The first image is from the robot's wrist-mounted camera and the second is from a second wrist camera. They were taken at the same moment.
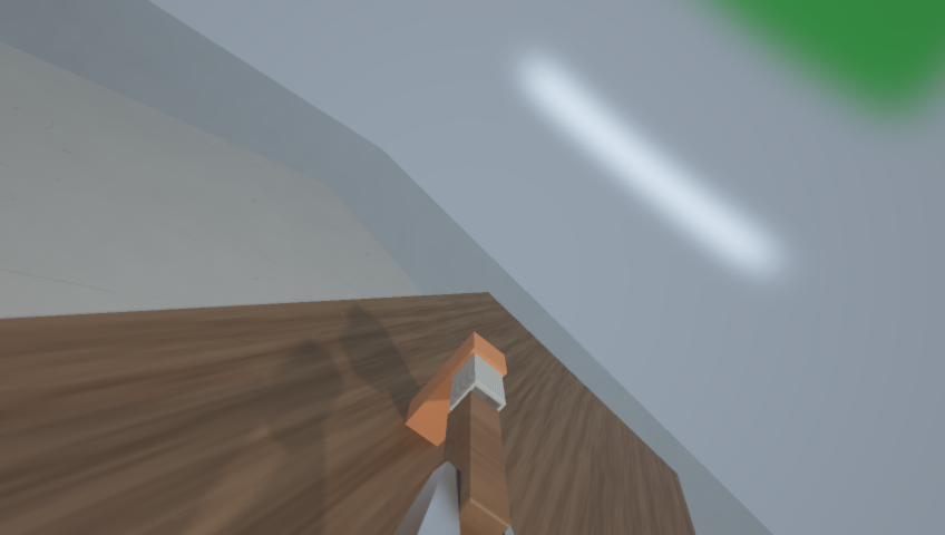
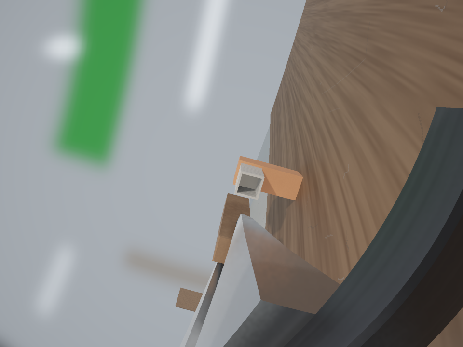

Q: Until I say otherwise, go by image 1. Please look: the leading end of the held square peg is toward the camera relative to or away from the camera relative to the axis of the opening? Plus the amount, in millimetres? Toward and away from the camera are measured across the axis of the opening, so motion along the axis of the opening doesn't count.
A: toward, 10 mm
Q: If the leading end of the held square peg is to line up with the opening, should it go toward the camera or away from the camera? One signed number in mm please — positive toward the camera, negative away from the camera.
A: -10
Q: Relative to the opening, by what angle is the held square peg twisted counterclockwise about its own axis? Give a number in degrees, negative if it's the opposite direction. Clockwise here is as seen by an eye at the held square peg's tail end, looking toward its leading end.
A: 0
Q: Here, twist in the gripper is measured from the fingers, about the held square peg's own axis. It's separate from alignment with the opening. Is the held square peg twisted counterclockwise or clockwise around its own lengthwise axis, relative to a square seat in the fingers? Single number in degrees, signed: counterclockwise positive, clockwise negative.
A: 9
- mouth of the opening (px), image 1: (477, 406)
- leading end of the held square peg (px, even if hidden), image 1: (473, 412)
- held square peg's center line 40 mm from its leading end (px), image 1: (473, 504)
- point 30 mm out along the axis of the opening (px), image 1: (478, 459)
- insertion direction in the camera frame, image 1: [0.00, -0.27, 0.96]
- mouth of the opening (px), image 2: (249, 185)
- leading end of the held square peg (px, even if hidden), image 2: (235, 205)
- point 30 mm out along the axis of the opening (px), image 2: (250, 203)
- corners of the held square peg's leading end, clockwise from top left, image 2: (228, 193), (248, 198), (242, 216), (223, 211)
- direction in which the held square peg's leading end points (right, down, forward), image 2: [0.05, -0.25, 0.97]
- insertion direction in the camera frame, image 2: [0.05, -0.25, 0.97]
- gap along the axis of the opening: 18 mm
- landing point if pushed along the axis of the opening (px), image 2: (236, 194)
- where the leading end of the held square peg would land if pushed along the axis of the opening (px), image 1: (472, 384)
